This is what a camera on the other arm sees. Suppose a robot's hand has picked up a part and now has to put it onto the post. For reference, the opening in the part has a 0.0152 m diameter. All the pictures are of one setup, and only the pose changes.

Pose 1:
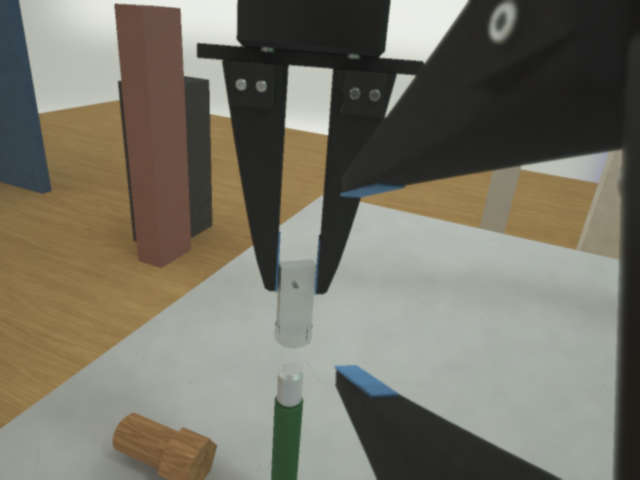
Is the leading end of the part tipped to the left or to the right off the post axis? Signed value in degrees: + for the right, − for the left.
0.0
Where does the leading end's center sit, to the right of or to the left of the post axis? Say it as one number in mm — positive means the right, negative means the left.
0.0
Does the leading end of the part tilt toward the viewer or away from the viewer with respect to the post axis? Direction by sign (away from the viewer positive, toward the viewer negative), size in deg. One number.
0.0
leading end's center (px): (293, 337)
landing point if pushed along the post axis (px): (290, 369)

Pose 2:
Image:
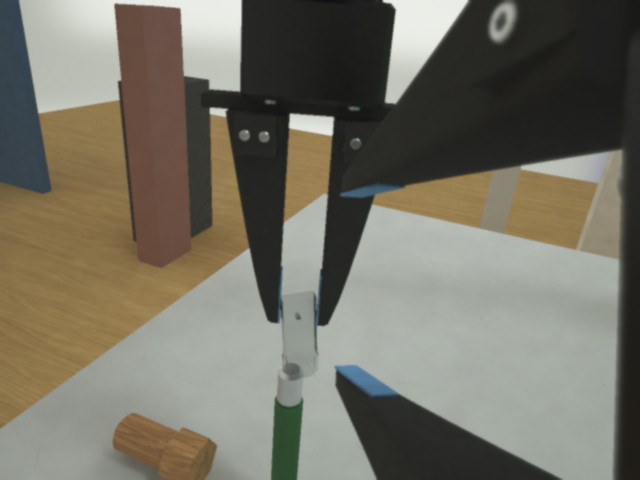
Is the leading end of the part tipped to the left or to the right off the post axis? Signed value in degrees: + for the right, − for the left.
5.0
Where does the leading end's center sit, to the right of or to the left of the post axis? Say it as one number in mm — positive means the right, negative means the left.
5.2
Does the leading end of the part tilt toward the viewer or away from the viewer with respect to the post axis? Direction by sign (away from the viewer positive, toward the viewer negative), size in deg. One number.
-2.7
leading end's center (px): (300, 367)
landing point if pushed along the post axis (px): (300, 371)

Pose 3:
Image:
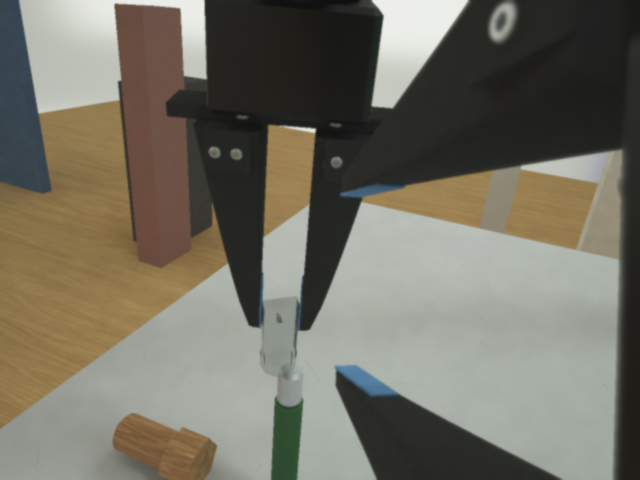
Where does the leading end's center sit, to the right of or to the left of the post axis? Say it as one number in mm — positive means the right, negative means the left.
-7.3
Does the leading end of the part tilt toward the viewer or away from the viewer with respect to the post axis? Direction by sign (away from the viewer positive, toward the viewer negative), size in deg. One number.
10.6
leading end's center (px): (278, 362)
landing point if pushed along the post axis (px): (277, 368)
